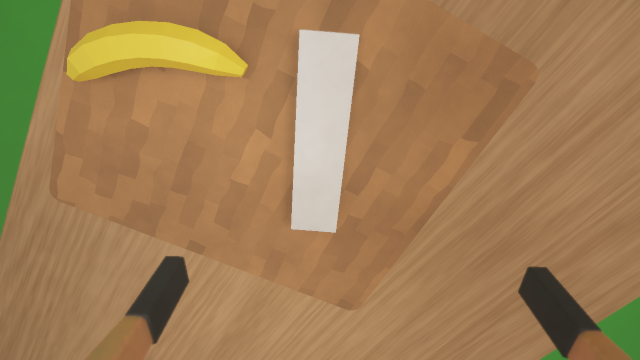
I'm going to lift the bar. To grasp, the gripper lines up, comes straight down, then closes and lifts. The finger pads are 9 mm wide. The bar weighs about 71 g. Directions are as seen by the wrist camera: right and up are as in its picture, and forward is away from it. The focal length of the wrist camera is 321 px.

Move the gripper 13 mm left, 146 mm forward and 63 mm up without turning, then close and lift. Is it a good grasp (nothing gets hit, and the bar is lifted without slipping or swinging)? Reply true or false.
true

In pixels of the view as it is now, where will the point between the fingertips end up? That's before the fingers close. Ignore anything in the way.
[317, 139]

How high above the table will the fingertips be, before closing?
5 mm
